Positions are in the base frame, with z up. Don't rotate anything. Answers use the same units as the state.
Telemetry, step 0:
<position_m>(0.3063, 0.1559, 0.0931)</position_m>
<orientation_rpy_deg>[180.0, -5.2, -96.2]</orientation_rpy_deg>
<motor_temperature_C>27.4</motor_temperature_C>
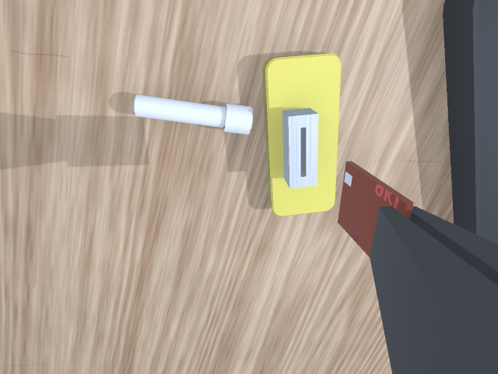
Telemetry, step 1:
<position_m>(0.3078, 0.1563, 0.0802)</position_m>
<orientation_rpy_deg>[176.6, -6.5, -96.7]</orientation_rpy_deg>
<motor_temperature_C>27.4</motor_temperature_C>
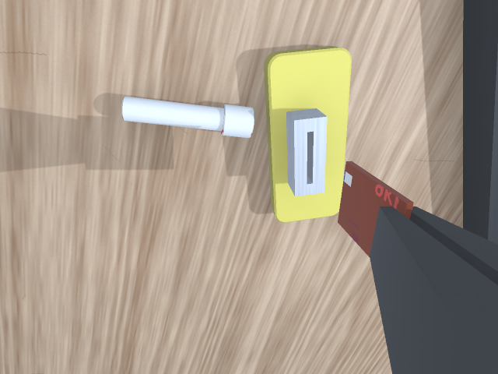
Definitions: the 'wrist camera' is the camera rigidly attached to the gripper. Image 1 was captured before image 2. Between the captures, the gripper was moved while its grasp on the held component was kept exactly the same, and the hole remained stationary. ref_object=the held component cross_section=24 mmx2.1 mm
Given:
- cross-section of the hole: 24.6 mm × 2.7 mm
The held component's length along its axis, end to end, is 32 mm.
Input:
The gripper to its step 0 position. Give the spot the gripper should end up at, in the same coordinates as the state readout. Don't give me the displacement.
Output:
(0.3063, 0.1559, 0.0931)
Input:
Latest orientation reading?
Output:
[176.6, -6.5, -96.7]
